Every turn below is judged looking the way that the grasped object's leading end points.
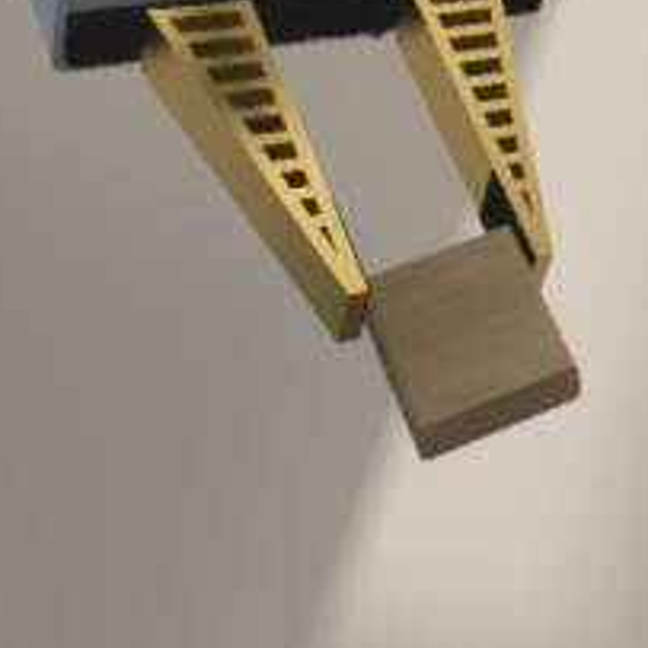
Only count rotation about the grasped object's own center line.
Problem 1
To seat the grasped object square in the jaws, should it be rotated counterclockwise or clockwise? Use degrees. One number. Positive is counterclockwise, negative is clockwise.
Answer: 17
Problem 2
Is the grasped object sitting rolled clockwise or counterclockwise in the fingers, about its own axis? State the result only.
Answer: clockwise
